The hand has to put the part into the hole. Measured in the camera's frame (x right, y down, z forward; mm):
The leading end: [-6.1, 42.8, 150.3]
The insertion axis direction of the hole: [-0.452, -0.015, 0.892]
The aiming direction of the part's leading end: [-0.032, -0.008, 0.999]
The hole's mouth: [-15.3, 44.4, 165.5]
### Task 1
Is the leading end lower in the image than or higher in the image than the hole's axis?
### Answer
Higher
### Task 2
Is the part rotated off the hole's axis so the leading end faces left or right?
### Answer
Right
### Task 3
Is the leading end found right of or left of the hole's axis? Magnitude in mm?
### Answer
Right, 1.4 mm
